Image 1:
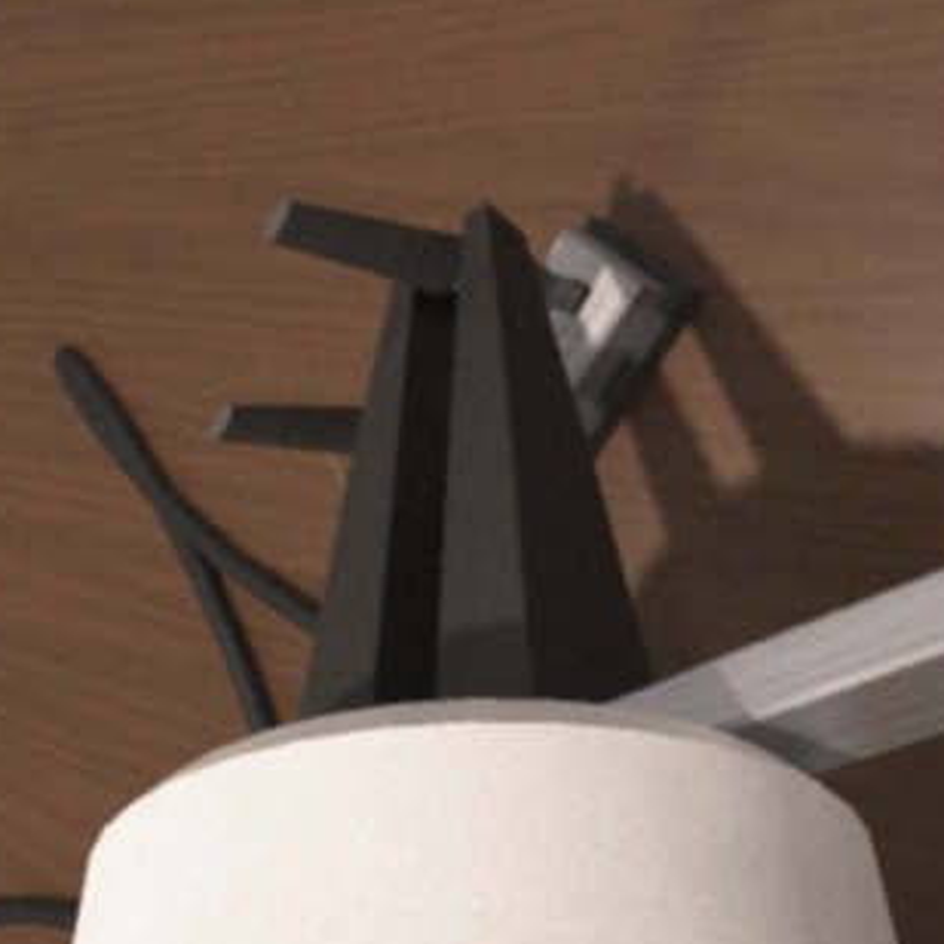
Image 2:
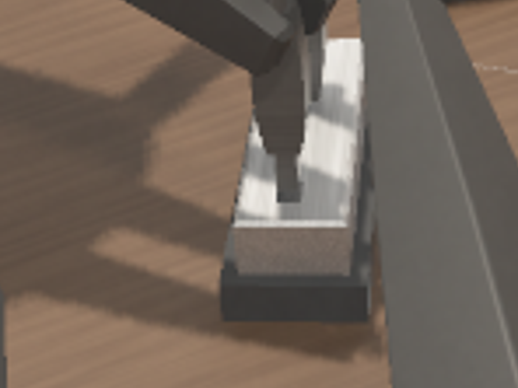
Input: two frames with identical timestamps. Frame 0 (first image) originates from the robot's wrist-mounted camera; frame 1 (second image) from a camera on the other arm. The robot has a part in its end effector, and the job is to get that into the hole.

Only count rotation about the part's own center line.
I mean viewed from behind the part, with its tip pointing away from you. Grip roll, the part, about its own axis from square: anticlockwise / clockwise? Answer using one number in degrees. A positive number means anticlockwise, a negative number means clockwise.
28
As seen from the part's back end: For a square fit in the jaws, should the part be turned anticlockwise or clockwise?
clockwise
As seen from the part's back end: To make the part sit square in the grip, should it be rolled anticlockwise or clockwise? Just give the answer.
clockwise
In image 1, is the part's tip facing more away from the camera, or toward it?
away
